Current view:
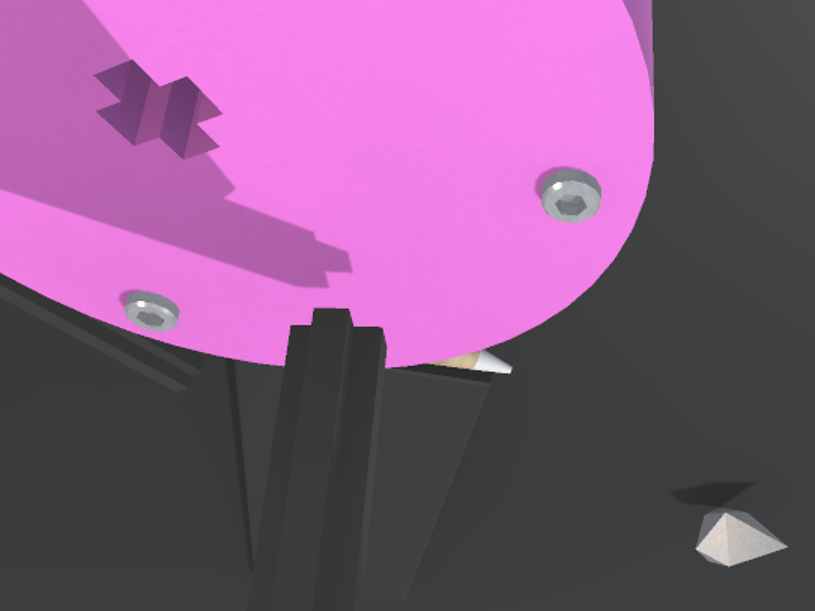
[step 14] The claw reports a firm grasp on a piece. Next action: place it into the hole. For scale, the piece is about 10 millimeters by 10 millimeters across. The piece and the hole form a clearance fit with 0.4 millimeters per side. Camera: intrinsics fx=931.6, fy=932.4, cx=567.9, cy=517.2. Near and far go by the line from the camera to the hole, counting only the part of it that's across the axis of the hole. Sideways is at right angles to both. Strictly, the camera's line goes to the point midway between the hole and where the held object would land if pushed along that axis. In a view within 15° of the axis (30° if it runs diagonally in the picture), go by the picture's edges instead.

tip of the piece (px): (339, 336)
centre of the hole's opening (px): (159, 112)
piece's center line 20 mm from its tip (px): (319, 496)
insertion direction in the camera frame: [0.02, -0.92, 0.38]
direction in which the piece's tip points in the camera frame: [0.00, -0.91, 0.42]
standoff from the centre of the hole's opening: 8.5 mm
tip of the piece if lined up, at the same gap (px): (141, 185)
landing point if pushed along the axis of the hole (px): (348, 273)

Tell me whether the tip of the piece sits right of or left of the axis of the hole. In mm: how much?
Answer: 20.5 mm right

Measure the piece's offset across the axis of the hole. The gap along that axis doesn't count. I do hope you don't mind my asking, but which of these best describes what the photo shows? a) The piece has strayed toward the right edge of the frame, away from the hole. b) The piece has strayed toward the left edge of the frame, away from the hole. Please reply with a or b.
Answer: a

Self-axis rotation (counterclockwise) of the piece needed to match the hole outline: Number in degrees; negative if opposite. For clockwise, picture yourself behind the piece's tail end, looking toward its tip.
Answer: +25

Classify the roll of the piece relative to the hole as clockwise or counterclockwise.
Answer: clockwise

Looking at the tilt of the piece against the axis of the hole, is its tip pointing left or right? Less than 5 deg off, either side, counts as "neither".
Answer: neither

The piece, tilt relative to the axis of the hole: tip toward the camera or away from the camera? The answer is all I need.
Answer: away

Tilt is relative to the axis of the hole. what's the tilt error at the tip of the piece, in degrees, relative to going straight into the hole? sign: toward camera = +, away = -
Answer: -3°

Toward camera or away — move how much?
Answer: 16.7 mm toward the camera.

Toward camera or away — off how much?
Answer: 16.7 mm away from the camera.
